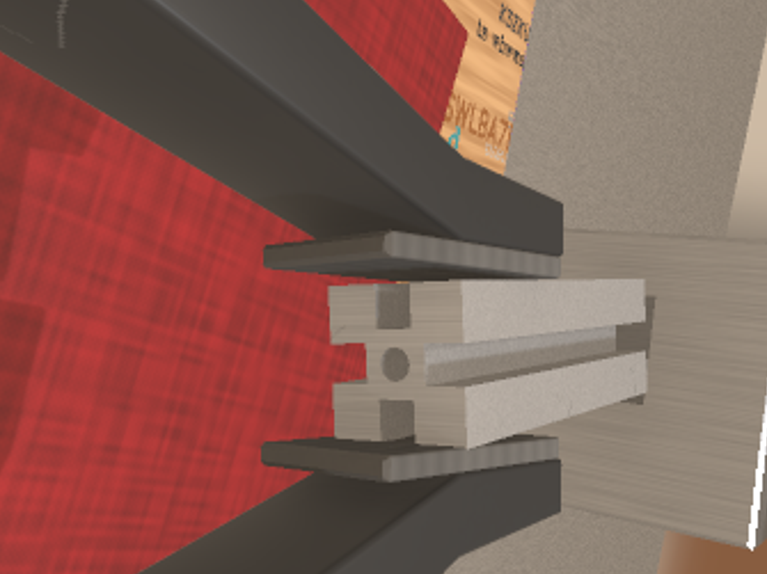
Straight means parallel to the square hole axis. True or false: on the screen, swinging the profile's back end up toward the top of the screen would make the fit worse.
False
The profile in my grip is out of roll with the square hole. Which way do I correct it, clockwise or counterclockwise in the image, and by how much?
Clockwise, by 7°.
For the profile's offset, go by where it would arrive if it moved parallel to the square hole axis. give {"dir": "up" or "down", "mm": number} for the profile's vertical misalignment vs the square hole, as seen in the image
{"dir": "up", "mm": 1.2}
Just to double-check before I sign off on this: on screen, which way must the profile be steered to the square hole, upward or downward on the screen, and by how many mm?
Downward, 1.2 mm
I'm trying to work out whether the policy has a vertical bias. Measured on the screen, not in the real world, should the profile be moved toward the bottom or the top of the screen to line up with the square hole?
Bottom
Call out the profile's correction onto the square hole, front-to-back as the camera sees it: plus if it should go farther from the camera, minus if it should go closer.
+3.4 mm
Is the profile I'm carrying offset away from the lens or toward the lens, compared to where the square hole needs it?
It's offset toward the lens.
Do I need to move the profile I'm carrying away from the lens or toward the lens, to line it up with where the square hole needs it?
I need to move it away from the lens.
